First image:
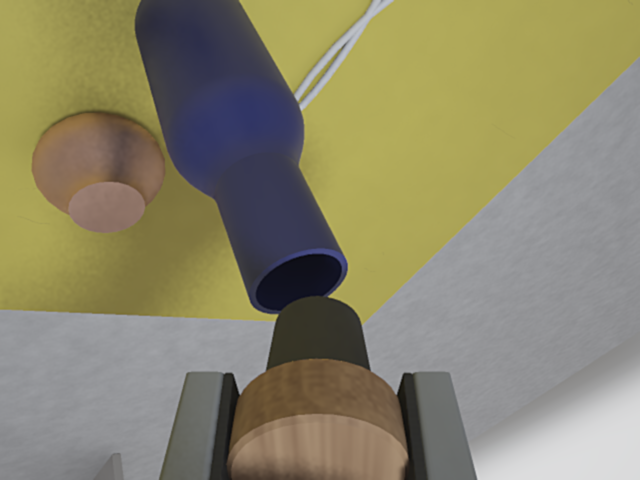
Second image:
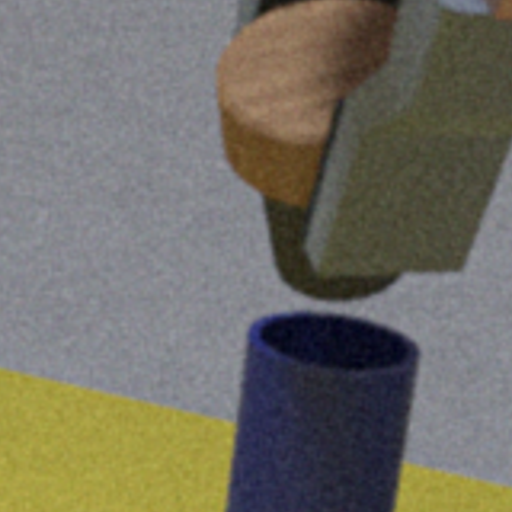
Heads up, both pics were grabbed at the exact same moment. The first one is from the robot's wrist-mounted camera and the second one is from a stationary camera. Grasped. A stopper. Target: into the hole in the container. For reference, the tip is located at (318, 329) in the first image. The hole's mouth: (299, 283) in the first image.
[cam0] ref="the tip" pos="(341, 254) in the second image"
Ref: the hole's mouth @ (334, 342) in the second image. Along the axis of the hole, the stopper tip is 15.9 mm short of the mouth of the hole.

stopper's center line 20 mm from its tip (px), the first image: (318, 392)
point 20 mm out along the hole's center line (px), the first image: (325, 344)
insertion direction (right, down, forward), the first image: [-0.35, -0.73, 0.58]
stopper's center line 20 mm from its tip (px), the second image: (336, 163)
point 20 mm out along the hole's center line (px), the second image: (350, 230)
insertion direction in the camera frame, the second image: [-0.10, 0.92, 0.37]
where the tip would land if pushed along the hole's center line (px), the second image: (329, 343)
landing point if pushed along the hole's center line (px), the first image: (298, 282)
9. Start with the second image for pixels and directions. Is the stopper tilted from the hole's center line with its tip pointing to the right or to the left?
right
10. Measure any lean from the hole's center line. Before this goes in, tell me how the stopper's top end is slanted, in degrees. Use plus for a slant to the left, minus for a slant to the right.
+9°
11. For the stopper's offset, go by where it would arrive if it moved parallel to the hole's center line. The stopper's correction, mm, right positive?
0.8 mm
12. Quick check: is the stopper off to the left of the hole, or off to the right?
It's off to the left.
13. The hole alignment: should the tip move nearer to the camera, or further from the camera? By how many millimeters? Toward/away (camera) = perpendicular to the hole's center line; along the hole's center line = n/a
further, 0.9 mm
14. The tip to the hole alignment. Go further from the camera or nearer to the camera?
further
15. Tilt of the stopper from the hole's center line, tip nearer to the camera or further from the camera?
further
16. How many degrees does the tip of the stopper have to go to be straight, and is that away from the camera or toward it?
26°, toward the camera
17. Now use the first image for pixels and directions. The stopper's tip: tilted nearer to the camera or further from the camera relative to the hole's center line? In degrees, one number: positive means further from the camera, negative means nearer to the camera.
22
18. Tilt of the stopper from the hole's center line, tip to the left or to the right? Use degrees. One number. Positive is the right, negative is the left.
16
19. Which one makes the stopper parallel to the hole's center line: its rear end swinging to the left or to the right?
right
